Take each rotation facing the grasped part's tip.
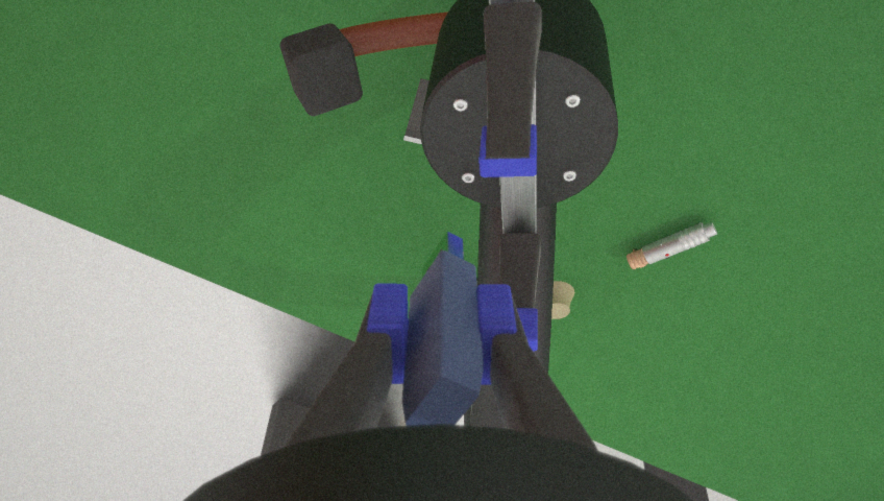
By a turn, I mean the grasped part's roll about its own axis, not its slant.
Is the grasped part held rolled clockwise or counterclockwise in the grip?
Counterclockwise
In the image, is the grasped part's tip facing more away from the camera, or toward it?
Away
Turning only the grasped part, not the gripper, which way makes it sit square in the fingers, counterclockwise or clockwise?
Clockwise
